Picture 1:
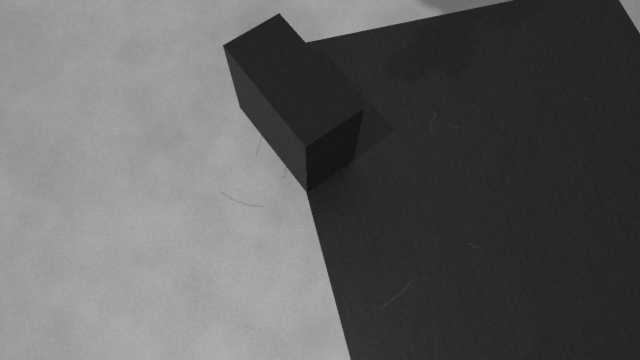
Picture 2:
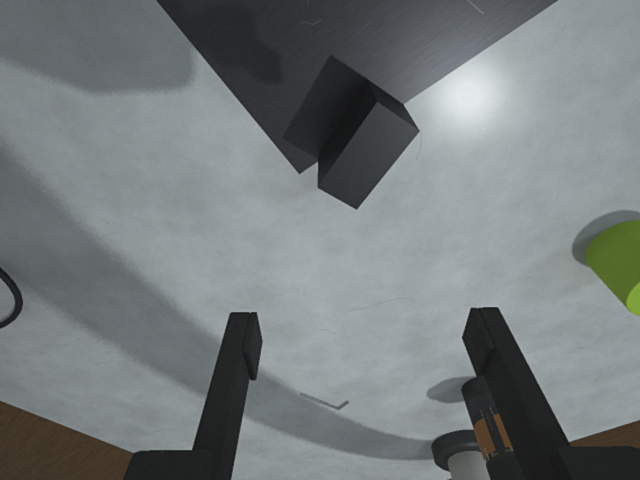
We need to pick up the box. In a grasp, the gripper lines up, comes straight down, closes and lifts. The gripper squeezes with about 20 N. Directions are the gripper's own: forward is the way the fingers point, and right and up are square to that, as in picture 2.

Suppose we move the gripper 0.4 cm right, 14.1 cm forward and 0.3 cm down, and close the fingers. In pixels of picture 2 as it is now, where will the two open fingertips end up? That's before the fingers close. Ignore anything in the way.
(297, 161) and (402, 158)

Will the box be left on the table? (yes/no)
no

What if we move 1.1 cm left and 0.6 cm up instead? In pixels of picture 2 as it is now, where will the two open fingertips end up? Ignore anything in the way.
(226, 313) and (436, 309)

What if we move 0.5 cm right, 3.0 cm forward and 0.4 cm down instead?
(284, 275) and (452, 271)
